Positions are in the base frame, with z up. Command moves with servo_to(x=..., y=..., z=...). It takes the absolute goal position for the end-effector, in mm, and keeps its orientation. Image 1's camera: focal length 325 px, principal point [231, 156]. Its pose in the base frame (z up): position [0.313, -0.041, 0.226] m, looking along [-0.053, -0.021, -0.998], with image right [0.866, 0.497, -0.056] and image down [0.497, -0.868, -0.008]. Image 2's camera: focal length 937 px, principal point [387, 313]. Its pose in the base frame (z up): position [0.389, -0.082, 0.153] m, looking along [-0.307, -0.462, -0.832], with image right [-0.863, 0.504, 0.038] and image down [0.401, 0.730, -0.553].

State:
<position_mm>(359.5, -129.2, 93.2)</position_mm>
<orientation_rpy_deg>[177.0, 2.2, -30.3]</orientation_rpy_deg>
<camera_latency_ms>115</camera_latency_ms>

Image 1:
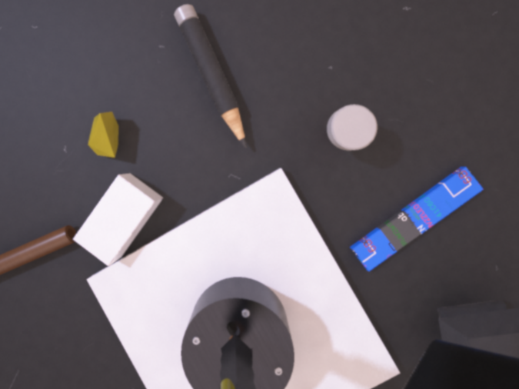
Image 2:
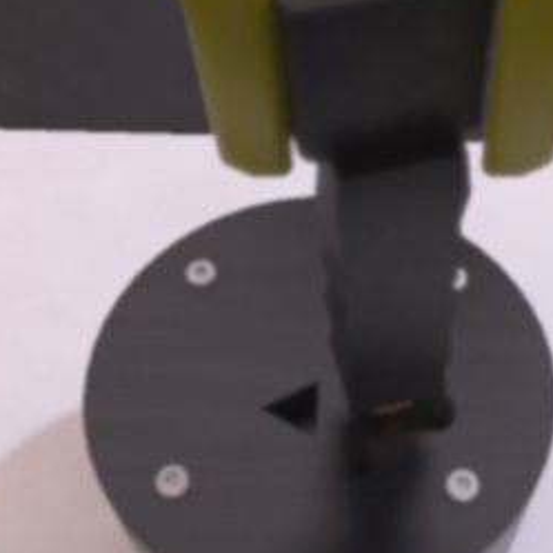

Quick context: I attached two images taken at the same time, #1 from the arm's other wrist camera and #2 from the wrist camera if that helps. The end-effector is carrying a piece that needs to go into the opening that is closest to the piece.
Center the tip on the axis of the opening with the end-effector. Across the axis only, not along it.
servo_to(x=355.5, y=-125.8, z=93.2)
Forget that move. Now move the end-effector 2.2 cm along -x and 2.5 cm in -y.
servo_to(x=337.5, y=-154.2, z=93.2)
